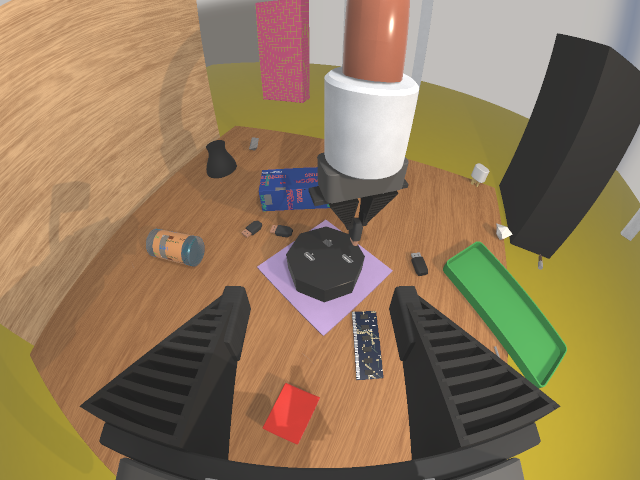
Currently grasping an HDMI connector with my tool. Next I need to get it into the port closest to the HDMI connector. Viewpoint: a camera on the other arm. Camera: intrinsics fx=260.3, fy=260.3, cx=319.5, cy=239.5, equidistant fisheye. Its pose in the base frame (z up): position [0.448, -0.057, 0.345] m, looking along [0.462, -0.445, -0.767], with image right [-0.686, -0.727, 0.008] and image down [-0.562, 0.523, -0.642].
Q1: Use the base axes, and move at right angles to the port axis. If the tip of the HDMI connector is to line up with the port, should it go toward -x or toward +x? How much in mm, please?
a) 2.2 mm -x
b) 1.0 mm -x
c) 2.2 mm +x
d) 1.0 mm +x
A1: c
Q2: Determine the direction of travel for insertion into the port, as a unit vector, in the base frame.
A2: [0.00, 0.00, -1.00]
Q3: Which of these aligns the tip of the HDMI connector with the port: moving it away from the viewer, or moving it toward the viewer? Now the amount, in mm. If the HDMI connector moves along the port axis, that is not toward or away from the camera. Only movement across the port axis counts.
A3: 1.9 mm toward
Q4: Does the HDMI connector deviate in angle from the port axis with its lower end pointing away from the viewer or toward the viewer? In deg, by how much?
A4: 4 degrees toward
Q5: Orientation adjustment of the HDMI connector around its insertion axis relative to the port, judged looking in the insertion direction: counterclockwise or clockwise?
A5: counterclockwise
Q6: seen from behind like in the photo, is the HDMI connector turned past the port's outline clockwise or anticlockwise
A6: clockwise
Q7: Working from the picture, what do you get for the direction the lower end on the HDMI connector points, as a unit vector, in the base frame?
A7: [-0.02, 0.06, -1.00]
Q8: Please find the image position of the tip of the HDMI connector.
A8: [353, 241]
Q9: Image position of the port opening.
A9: [347, 258]
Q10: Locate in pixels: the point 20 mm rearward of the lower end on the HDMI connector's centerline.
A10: [355, 229]
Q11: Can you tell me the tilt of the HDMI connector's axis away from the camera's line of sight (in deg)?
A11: 44
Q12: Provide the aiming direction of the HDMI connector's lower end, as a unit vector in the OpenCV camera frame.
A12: [-0.04, 0.69, 0.73]
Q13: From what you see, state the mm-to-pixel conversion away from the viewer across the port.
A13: 0.6
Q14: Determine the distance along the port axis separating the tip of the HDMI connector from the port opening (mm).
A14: 32.5
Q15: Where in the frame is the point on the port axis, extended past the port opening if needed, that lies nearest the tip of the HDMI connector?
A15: [349, 242]
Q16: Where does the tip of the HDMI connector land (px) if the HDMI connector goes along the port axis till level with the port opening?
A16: [350, 258]
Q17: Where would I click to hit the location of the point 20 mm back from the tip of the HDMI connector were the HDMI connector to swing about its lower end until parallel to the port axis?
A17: [355, 230]
